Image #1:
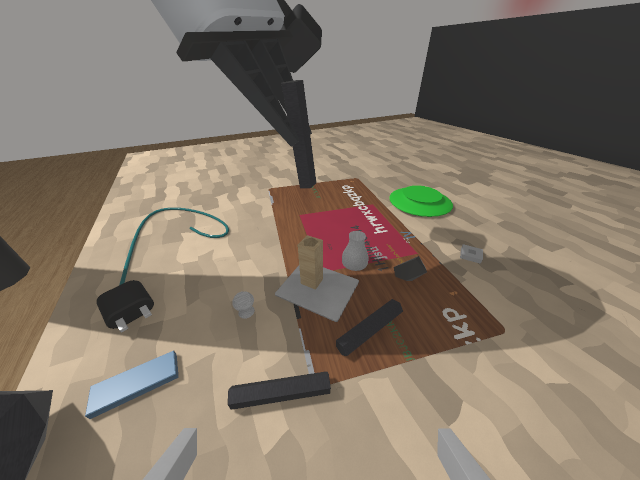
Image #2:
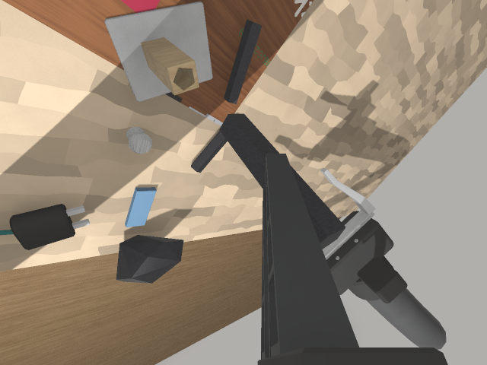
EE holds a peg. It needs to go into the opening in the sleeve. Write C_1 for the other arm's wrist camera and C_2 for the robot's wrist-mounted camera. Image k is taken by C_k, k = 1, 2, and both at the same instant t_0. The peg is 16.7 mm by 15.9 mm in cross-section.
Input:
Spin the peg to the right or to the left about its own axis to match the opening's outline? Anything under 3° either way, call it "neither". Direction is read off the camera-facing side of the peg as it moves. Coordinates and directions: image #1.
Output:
neither
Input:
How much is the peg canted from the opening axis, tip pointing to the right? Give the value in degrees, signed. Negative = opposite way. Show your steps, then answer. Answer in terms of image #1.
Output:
Tip at x=307, y=185
50 mm back along its center line: x=298, y=127
If it were straight, that would be at x=304, y=126
The difference has a component of 6.4 px to the left
At about 1.26 px/mm, that's 6.4 / 1.26 = 5.1 mm
Its tail end leans asin(5.1 / 50) = 6° that way, so its tip points to the right
So: +6
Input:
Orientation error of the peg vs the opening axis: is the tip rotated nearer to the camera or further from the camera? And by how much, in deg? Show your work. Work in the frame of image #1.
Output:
If it were straight, the peg would be seen about 66° from end-on
It's seen about 65° from end-on
Its tail end leans 66 - 65 = 1° nearer to the camera, so its tip points further from the camera
So: 1° further
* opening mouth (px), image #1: x=310, y=242
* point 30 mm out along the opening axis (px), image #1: x=309, y=218
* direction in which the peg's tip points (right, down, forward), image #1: [0.11, 0.78, 0.61]
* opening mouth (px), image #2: x=184, y=78
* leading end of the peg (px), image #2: x=232, y=124
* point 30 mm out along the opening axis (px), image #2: x=203, y=95
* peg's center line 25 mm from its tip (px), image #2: x=254, y=151
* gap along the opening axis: 67.1 mm
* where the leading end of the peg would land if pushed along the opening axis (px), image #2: x=185, y=80
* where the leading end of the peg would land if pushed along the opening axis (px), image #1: x=309, y=242
